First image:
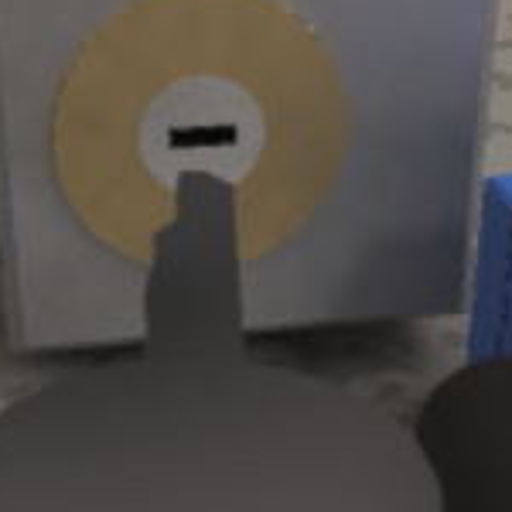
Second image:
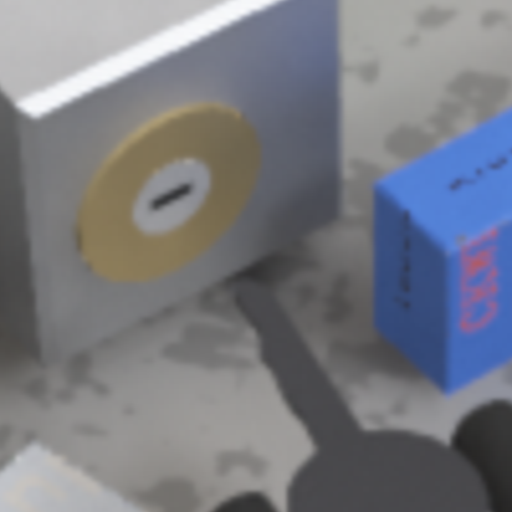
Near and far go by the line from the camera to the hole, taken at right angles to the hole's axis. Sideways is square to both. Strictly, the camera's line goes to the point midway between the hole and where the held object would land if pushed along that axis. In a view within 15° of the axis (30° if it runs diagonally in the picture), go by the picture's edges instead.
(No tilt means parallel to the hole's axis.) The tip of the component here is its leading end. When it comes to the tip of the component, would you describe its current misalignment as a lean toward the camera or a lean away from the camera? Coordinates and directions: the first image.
Away
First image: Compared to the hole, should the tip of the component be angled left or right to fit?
Left.
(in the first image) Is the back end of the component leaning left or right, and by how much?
Left, 8°
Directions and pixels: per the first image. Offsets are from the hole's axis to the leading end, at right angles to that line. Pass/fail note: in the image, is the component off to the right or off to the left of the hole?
Off to the left
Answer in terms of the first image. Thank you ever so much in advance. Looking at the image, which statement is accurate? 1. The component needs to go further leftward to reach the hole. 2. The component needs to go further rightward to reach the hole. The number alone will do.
2
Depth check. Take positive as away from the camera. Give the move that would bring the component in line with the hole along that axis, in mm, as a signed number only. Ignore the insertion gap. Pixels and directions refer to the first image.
+6.5
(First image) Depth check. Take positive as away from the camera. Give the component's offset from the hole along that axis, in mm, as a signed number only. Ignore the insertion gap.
-6.5
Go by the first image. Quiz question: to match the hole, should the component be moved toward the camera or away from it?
Away from it
